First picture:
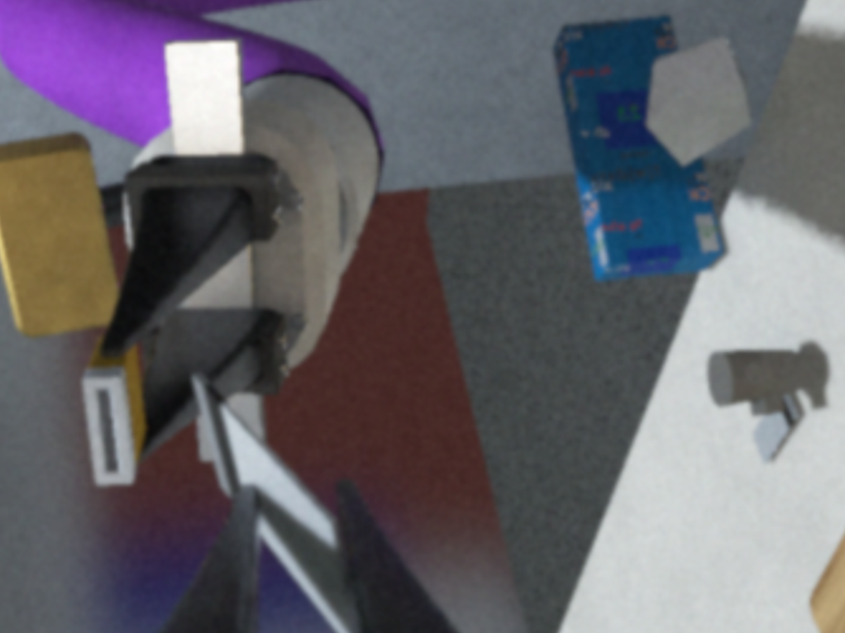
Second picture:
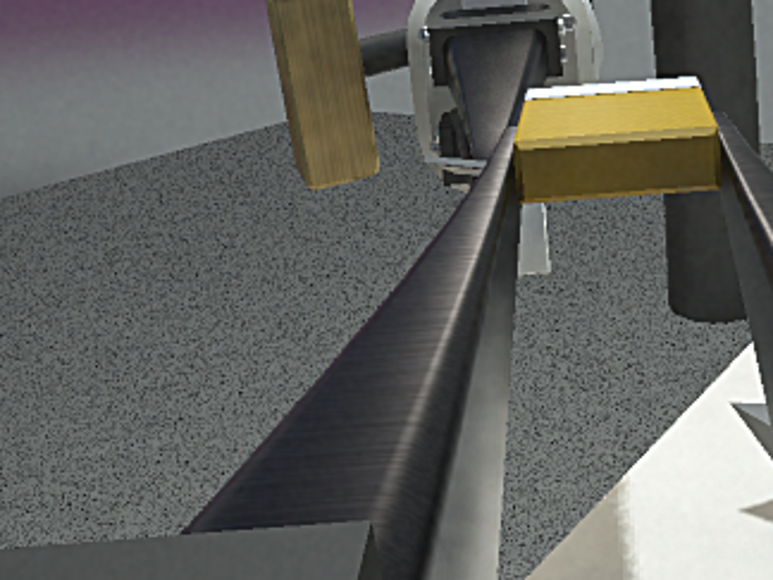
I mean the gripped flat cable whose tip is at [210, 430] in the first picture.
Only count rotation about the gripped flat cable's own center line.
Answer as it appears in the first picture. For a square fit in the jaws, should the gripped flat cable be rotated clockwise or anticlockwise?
clockwise

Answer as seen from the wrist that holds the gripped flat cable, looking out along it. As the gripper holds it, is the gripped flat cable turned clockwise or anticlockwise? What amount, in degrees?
anticlockwise, 9°

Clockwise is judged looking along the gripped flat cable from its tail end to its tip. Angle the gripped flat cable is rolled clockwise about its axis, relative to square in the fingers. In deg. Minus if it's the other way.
-9

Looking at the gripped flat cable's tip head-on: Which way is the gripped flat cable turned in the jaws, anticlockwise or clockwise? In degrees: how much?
clockwise, 9°
